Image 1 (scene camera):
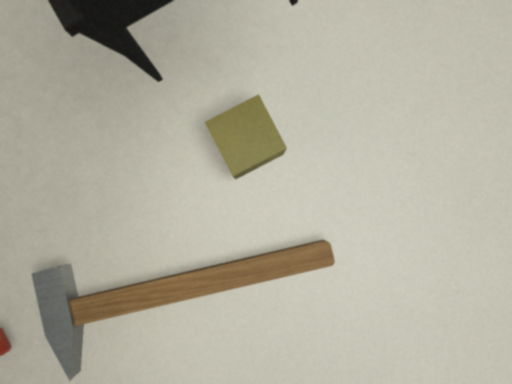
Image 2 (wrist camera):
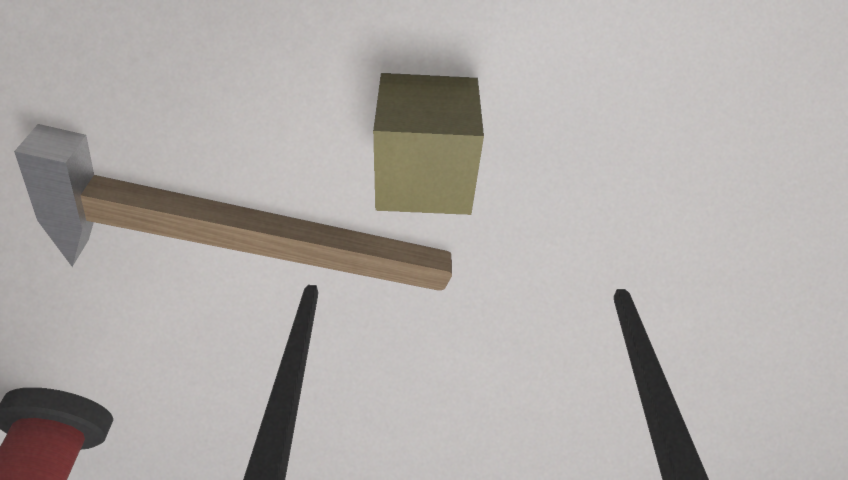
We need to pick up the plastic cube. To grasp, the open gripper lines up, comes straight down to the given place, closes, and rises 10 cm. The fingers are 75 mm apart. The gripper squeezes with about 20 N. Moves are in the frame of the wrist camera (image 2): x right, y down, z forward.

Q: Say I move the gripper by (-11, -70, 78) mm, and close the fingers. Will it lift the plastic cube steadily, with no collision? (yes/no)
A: no

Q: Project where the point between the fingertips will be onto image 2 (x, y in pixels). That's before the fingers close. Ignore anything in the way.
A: (423, 97)

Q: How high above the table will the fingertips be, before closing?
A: 22 mm
